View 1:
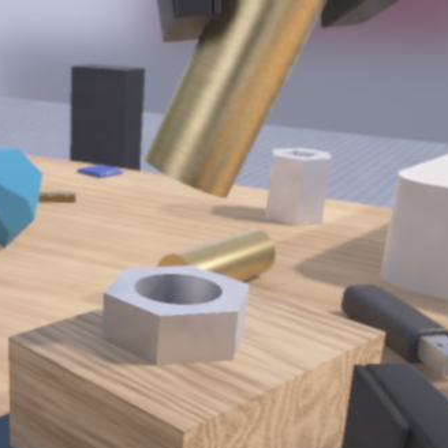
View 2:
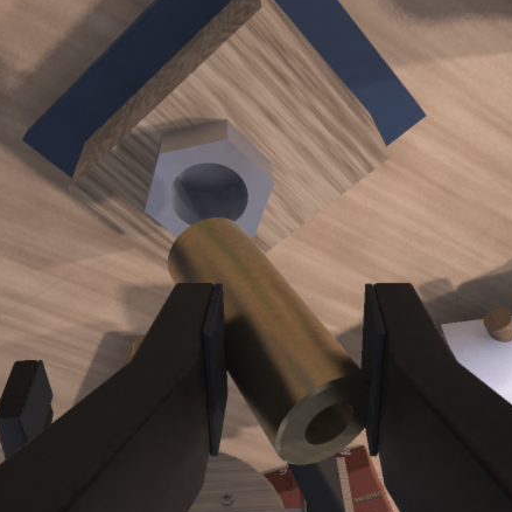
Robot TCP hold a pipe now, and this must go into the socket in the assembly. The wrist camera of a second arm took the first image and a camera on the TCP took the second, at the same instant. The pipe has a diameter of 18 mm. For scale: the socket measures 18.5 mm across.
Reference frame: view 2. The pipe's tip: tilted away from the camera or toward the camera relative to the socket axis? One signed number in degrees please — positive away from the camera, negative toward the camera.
2
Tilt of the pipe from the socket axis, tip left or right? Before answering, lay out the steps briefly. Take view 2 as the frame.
Tip at (209, 255)
30 mm back along its center line: (273, 345)
If it were straight, that would be at (208, 360)
The difference has a component of 65.4 px right
At about 5.83 px/mm, that's 65.4 / 5.83 = 11.2 mm
Its back end leans asin(11.2 / 30) = 22° that way, so its tip points left
Answer: left
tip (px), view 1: (185, 177)
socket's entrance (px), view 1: (177, 288)
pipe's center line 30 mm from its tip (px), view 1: (258, 27)
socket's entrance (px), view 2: (209, 197)
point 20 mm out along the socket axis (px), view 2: (209, 246)
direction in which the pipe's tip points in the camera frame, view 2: [-0.47, -0.52, 0.71]
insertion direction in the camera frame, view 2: [-0.11, -0.59, 0.80]
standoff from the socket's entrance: 23.3 mm
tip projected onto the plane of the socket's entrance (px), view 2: (209, 197)
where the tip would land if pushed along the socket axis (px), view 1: (177, 288)
